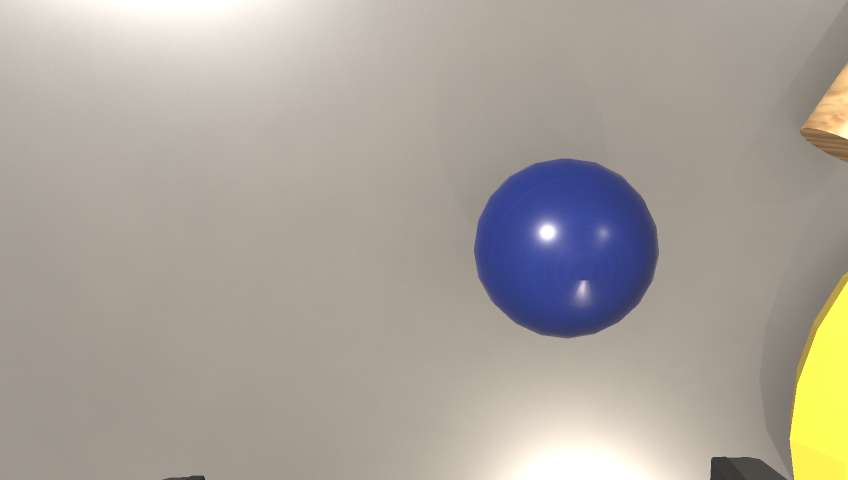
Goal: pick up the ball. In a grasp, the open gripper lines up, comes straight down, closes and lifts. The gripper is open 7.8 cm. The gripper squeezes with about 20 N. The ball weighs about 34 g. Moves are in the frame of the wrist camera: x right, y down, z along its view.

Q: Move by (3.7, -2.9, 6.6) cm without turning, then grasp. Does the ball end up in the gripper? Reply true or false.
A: true

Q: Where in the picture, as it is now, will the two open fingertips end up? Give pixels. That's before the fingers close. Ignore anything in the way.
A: (436, 278) and (732, 264)

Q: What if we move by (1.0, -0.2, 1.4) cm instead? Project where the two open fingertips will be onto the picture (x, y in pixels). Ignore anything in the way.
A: (292, 444) and (730, 428)

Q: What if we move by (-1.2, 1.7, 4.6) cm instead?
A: (228, 477) and (563, 465)

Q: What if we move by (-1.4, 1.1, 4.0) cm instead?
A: (208, 461) and (560, 449)
